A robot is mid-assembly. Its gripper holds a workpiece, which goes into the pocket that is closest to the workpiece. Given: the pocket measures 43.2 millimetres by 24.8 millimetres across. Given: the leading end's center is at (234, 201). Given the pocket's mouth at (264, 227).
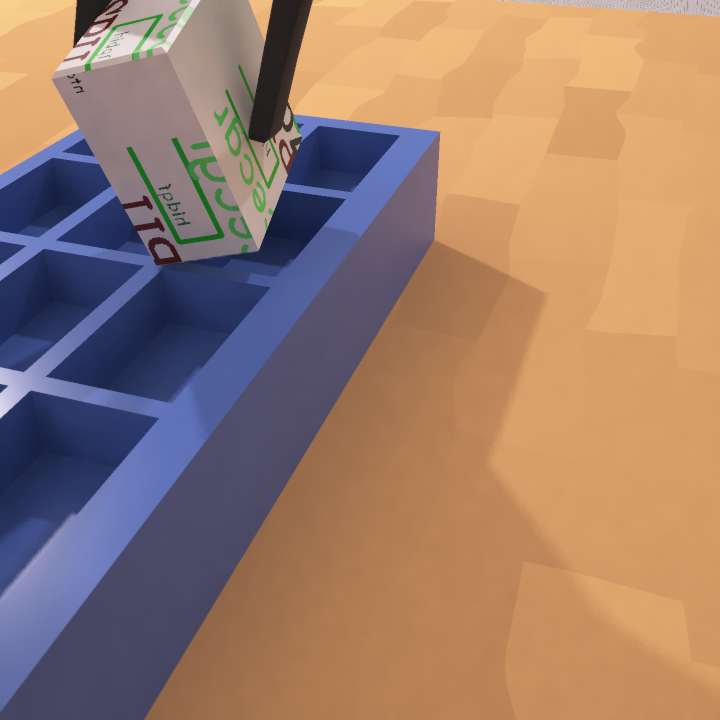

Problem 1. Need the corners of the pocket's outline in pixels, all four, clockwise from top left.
(172, 259), (253, 186), (346, 199), (279, 277)

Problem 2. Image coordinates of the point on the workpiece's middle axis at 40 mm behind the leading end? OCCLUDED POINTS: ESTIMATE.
(157, 36)

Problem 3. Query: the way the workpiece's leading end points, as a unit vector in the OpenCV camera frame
[0.29, 0.70, 0.65]

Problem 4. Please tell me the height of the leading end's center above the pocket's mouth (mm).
7 mm

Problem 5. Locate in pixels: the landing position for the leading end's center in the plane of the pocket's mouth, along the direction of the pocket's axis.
(236, 231)

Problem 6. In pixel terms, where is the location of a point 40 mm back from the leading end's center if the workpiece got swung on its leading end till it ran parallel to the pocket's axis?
(221, 17)

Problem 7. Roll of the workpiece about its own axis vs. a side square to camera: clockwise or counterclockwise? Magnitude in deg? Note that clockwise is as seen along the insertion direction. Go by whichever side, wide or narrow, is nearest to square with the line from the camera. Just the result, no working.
Clockwise, 29°

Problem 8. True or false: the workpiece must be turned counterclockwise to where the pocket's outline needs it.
False

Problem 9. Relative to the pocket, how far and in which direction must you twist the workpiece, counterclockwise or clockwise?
Twist it 7° clockwise.

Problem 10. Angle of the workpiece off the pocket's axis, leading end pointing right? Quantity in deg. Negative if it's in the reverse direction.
19

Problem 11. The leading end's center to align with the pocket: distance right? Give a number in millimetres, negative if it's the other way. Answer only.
7

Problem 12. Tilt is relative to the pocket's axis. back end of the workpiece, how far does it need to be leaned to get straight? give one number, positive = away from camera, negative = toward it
+7°

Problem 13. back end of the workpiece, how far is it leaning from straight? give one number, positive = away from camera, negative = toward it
-7°

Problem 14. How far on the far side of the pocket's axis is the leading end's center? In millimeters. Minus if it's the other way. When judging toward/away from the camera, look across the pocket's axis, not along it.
-2

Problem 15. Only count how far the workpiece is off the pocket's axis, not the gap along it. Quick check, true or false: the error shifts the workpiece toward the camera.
True
